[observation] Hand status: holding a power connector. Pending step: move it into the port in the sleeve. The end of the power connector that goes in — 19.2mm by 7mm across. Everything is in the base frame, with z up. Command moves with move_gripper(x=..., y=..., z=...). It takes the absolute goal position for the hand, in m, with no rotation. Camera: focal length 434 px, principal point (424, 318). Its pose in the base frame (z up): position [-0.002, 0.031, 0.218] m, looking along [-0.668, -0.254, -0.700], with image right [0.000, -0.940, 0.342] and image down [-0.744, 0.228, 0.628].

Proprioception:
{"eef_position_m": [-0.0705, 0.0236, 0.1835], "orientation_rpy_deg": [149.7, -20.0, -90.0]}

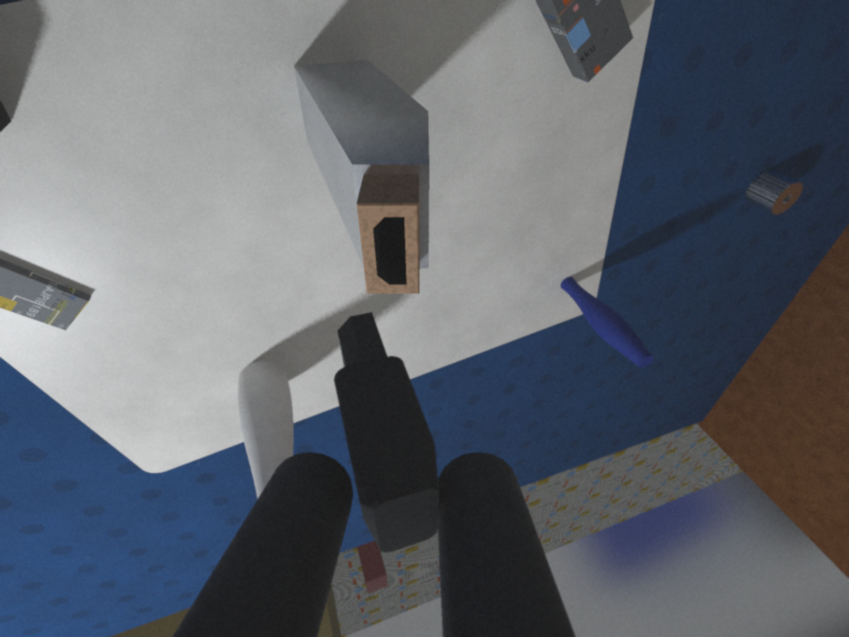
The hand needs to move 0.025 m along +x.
move_gripper(x=-0.0455, y=0.0236, z=0.1835)
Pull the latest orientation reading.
[149.7, -20.0, -90.0]
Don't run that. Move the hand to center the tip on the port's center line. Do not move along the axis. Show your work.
Now at [-0.0705, 0.0236, 0.1835]
Move by [0.0041, -0.0046, 0.0017]
x: -0.0705 + 0.0041 = -0.0664
y: 0.0236 - 0.0046 = 0.0190
z: 0.1835 + 0.0017 = 0.1852
So: move_gripper(x=-0.0664, y=0.0190, z=0.1852)
